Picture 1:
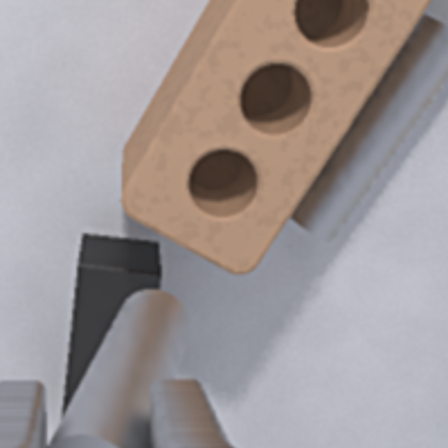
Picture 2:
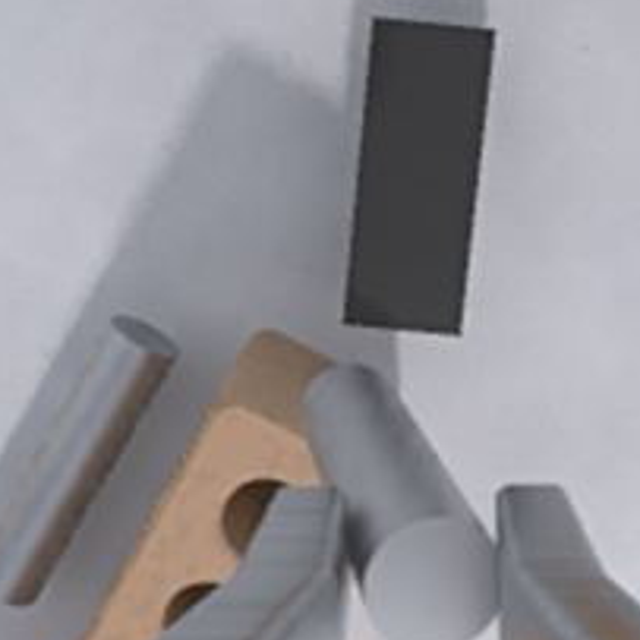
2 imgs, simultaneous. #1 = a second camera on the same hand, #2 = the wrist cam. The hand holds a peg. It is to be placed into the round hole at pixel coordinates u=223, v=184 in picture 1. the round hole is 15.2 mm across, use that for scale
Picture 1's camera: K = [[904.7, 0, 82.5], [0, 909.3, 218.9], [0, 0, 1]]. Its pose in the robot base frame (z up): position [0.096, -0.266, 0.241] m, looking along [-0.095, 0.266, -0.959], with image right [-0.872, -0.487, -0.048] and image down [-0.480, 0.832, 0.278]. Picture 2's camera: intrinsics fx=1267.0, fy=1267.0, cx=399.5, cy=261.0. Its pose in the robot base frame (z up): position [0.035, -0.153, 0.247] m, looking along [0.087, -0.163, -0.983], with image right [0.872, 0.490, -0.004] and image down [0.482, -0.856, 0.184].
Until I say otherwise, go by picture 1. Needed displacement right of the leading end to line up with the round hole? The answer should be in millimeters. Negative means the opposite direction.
20.1
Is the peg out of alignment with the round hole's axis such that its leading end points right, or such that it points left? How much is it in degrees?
Right, 11°
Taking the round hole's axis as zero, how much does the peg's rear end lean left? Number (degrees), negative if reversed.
11
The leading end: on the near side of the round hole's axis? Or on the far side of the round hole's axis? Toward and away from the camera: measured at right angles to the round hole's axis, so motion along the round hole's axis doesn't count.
Far side
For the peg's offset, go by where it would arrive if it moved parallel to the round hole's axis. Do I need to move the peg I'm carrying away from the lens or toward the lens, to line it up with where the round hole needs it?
I need to move it toward the lens.
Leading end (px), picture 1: (154, 323)
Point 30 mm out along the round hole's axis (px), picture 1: (239, 223)
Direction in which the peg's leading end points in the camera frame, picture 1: [0.24, -0.27, 0.93]
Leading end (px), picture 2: (350, 412)
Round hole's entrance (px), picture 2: (265, 522)
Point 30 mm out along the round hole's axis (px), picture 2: (242, 604)
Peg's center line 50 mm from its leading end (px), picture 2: (416, 548)
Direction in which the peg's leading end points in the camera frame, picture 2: [-0.18, -0.18, 0.97]
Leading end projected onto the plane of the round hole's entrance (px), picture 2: (355, 378)
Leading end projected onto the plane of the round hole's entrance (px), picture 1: (152, 291)
